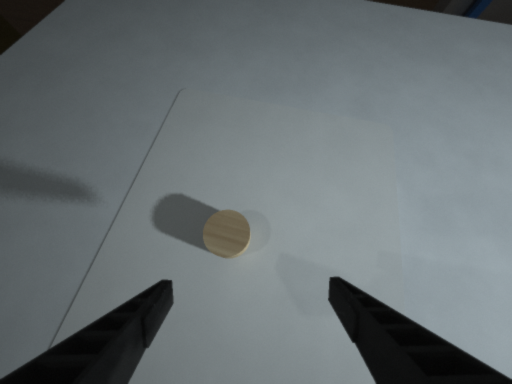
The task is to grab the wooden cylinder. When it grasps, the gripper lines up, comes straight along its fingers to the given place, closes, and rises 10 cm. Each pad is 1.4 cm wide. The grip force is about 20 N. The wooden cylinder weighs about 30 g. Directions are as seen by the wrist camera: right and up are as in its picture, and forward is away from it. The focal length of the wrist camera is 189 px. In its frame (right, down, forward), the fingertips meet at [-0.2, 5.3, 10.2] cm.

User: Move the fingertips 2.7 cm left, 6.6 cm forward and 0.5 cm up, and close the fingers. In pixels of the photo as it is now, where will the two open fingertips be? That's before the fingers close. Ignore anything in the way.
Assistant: [175, 246] and [269, 244]

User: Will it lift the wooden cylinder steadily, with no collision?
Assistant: No
